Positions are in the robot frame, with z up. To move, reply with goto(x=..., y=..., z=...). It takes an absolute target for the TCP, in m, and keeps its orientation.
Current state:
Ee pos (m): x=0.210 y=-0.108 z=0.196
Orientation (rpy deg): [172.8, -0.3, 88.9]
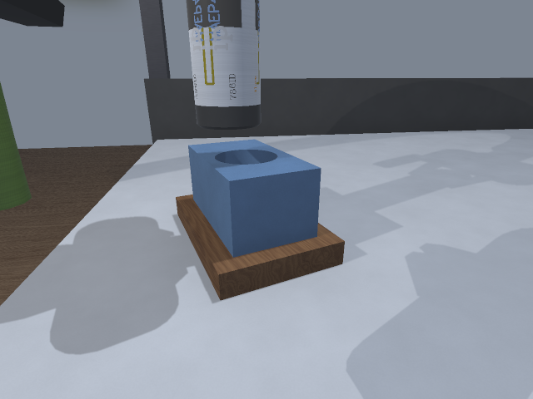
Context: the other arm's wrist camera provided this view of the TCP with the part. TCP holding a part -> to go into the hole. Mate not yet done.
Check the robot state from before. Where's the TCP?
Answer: x=0.210 y=-0.108 z=0.196

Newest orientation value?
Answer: [172.8, -0.3, 88.9]

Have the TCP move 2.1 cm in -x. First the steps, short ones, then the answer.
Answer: Now at x=0.210 y=-0.108 z=0.196
Move by x=-0.021 y=0.000 z=0.000
x: 0.210 - 0.021 = 0.189
y: -0.108 + 0.000 = -0.108
z: 0.196 + 0.000 = 0.196
Final answer: goto(x=0.189, y=-0.108, z=0.196)
